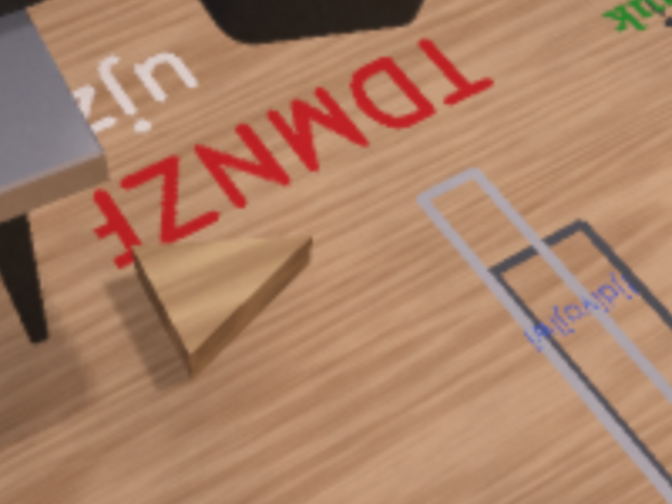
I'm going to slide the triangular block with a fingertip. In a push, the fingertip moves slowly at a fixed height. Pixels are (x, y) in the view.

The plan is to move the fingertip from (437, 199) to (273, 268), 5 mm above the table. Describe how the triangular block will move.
It slides along with almost no turn.
